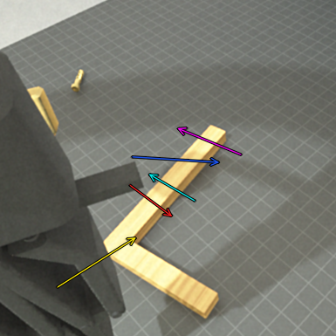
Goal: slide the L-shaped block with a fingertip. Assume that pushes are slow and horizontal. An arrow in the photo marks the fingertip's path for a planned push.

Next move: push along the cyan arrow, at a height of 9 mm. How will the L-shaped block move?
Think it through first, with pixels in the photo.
The push goes from (194, 200) to (149, 174).
In the photo, it goes mostly left.
The center of mass is at (168, 216).
The push's line passes above the center of mass.
Pushing left, above the center of mass, turns it counterclockwise.
Answer: It slides, and turns counterclockwise by about 25° (seen from above).
